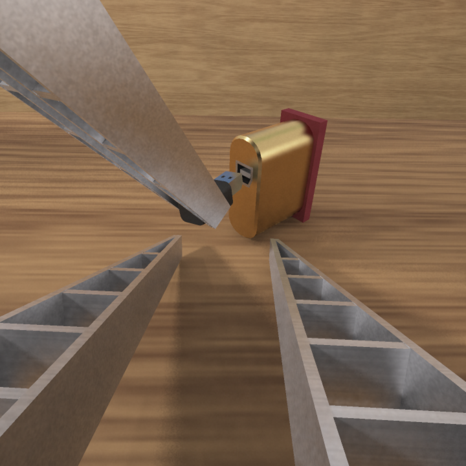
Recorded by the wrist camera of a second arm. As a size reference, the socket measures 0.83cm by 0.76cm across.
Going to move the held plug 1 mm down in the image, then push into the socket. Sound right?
Not yet. That move goes the wrong way. Swing the held plug's tail end 10° up in the image and 13° away from the camera, pivoting on its tip. Roll it 9° clockwise, as seen from its tail end. Move the held plug 1 mm up in the image. Then guide it straight in.
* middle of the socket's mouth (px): [243, 174]
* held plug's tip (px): [234, 179]
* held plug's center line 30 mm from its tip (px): [191, 212]
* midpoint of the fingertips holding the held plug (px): [204, 209]
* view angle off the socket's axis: 51°
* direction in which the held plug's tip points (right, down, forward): [0.53, -0.50, 0.69]
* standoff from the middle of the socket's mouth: 5 mm
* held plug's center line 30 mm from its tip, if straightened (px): [176, 203]
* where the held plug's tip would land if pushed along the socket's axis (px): [243, 176]
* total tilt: 16°
